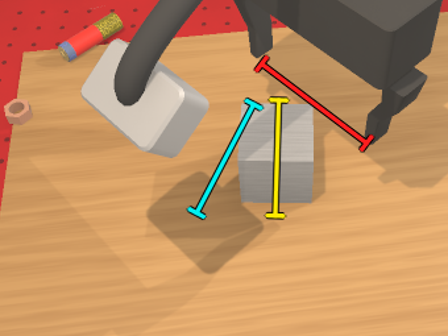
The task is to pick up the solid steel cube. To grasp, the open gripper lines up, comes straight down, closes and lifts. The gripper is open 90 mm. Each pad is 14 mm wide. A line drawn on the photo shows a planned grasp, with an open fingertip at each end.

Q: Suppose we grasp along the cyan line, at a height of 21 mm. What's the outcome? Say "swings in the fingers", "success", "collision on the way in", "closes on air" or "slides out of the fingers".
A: slides out of the fingers
